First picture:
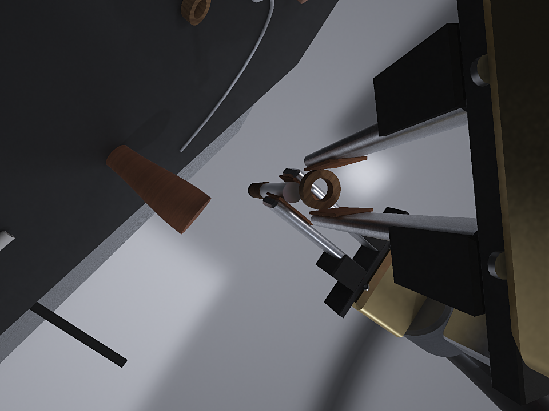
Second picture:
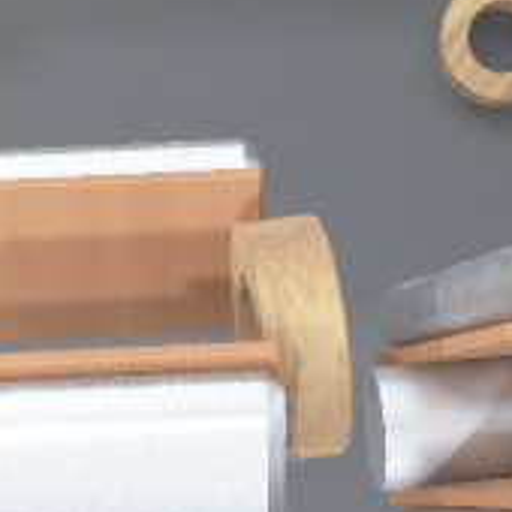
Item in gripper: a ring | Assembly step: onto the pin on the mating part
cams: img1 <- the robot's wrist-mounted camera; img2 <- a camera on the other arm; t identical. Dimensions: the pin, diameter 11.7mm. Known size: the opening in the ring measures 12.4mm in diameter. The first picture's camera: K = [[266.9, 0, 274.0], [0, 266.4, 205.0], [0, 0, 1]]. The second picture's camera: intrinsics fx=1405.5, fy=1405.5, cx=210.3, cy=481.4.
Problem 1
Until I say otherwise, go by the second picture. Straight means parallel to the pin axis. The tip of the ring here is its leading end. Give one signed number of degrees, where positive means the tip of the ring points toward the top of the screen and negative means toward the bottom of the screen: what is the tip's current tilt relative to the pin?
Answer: 2.5

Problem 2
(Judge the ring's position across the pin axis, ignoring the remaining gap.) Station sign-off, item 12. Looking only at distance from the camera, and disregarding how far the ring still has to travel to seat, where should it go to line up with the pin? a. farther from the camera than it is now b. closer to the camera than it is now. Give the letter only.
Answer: a

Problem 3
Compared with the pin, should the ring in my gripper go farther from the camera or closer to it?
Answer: It should go farther from the camera.

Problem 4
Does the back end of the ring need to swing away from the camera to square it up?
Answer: Yes

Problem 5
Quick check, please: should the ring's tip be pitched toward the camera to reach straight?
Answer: Yes

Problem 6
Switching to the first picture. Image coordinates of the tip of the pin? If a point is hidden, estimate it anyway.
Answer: (292, 192)

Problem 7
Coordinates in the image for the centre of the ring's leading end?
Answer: (316, 189)

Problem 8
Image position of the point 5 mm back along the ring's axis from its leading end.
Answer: (320, 189)

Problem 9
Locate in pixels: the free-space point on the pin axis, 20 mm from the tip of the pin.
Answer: (306, 193)

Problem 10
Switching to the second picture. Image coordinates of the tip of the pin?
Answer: (374, 429)

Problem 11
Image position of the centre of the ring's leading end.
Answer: (326, 334)

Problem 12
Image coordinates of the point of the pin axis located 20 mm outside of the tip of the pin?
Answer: (163, 448)

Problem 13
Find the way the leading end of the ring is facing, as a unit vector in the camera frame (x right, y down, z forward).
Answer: [0.99, -0.14, 0.08]

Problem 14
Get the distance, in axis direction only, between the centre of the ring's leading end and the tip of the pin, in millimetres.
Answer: 5

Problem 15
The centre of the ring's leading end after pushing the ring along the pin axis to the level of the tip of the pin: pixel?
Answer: (381, 329)

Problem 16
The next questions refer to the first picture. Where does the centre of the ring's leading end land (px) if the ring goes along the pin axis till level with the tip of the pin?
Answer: (313, 188)

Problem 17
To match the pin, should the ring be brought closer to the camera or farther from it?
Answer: Closer

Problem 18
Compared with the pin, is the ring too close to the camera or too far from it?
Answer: Too far
